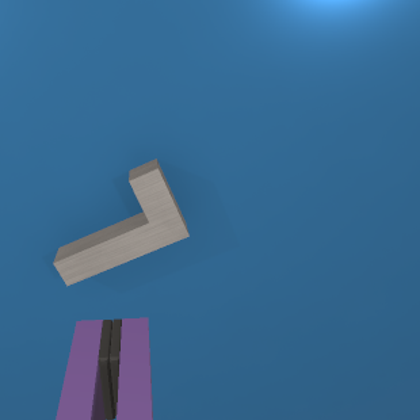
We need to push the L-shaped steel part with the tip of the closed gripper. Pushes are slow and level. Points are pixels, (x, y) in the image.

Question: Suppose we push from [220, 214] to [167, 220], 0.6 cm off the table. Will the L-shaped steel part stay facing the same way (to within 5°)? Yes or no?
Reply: Yes
